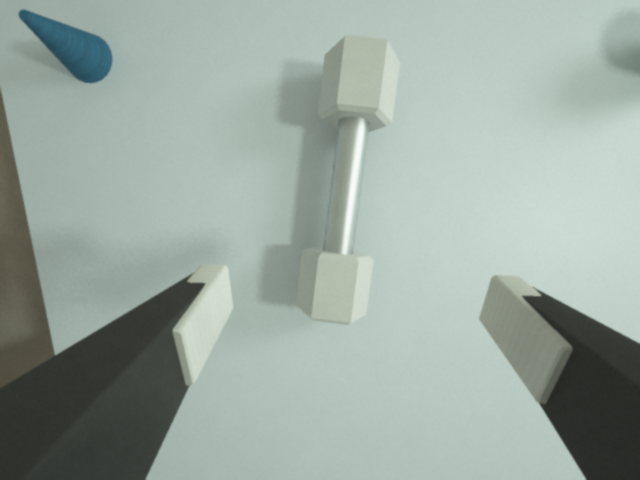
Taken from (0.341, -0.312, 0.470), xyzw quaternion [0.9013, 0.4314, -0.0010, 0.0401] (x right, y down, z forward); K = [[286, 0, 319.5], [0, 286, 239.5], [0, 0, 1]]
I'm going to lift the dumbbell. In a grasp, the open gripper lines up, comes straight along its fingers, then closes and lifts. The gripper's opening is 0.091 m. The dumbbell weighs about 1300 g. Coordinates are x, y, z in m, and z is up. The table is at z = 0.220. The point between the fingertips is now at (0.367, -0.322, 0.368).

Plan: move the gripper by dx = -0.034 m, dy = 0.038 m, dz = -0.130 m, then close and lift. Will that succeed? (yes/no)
yes

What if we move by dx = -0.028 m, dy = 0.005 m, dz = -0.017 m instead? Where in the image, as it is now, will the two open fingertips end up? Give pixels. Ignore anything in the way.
(211, 220) and (430, 227)

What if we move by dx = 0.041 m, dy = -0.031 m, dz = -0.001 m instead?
(238, 419) and (481, 432)

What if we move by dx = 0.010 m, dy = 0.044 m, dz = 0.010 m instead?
(343, 233) and (636, 243)

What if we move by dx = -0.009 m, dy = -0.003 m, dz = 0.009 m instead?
(195, 279) and (473, 290)
